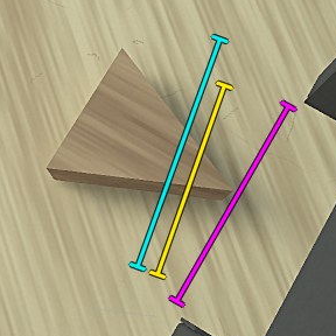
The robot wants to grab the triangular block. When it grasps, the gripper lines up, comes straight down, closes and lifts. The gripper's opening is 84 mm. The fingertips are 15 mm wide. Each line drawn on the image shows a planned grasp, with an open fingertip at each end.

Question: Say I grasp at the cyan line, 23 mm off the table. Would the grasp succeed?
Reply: No
